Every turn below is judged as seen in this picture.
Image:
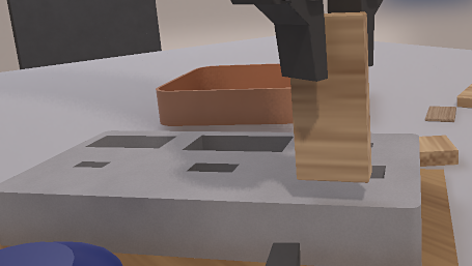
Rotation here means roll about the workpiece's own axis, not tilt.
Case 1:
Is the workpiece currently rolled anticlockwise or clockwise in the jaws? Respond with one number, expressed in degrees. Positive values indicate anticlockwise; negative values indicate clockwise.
30
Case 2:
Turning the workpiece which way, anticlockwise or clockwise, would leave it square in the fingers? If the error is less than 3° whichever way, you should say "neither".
Clockwise
